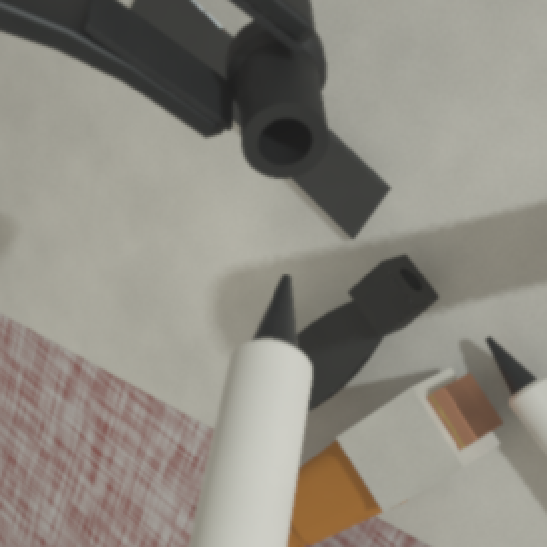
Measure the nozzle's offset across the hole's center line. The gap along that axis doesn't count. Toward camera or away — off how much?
9 mm away from the camera.
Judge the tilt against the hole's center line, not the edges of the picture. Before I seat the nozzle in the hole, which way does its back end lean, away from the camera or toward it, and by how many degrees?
Away from the camera, by 2 degrees.
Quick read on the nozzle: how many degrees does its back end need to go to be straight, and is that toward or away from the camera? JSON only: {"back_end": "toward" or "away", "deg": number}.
{"back_end": "toward", "deg": 2}
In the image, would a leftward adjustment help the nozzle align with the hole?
No
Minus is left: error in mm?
-2 mm
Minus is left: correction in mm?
2 mm
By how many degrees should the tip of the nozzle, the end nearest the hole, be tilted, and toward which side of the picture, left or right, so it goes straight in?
12° to the left
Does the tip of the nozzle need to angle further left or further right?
Further left
